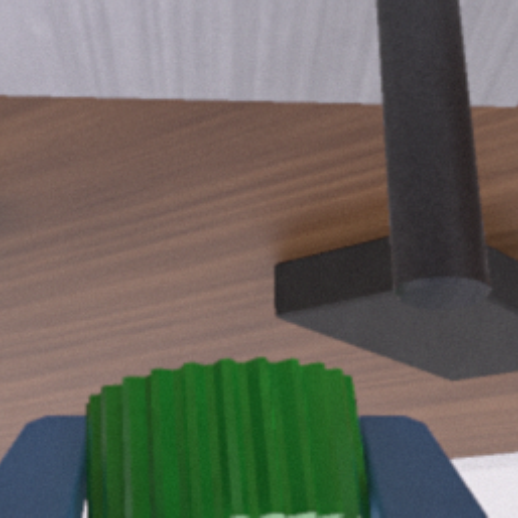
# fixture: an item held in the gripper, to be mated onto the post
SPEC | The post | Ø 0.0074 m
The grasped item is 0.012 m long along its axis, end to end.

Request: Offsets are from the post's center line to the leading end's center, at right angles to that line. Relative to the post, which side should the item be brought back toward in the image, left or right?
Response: Right
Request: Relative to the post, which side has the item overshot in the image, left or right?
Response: Left
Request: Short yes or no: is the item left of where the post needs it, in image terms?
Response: Yes
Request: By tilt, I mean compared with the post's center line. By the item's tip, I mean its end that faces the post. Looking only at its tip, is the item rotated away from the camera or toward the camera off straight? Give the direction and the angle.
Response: Away from the camera, 1.7°
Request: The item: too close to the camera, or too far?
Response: Too far
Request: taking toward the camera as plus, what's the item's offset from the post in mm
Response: -18 mm
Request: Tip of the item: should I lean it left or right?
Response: Right.
